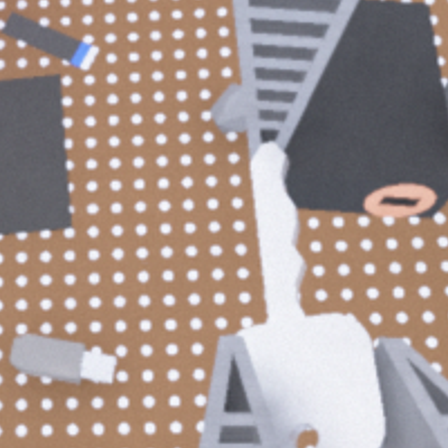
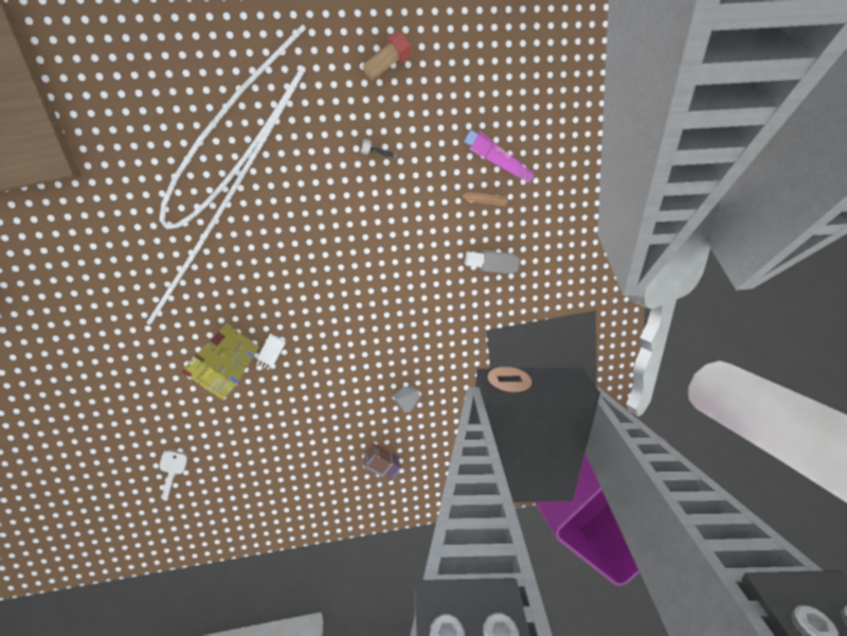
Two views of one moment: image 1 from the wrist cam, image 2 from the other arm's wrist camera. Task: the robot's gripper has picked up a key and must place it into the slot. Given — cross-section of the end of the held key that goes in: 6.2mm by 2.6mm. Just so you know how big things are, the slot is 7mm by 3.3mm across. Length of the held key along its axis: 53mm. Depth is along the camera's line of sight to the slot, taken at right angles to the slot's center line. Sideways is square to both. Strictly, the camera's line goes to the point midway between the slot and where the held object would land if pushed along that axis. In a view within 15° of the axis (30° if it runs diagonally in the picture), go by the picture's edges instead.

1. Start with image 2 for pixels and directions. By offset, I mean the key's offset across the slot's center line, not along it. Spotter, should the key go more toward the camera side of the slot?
No
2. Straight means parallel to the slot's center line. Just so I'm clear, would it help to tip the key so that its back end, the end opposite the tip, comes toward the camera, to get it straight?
No
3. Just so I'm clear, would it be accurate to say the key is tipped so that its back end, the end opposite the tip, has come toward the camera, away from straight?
Yes
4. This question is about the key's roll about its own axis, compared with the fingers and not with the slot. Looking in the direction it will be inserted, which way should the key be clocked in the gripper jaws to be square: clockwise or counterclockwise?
Clockwise
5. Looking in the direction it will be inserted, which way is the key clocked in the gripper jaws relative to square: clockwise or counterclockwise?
Counterclockwise
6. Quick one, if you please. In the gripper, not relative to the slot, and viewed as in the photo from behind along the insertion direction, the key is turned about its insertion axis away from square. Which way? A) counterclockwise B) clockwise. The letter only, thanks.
A
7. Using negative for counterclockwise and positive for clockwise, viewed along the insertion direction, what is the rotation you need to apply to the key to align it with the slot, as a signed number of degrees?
+28.9°
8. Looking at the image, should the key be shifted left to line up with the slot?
Yes
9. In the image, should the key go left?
Yes
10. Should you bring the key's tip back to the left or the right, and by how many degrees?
The left, 3.0°
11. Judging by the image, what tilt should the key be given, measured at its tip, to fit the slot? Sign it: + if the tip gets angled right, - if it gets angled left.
-3.0°
